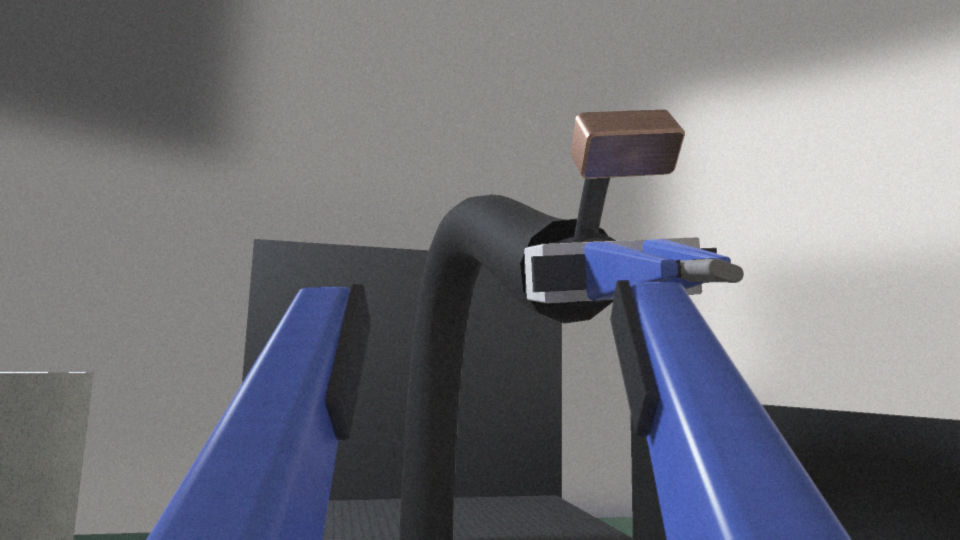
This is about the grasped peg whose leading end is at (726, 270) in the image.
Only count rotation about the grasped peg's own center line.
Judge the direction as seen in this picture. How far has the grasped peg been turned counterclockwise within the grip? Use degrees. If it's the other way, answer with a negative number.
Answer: -20
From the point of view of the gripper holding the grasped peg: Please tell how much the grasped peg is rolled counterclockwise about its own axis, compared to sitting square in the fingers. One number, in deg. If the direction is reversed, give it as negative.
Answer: 20
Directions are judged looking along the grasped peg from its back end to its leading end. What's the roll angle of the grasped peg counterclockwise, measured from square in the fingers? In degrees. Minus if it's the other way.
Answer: 20
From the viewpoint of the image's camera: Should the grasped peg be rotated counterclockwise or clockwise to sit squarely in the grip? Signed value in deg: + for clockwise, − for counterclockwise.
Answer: -20
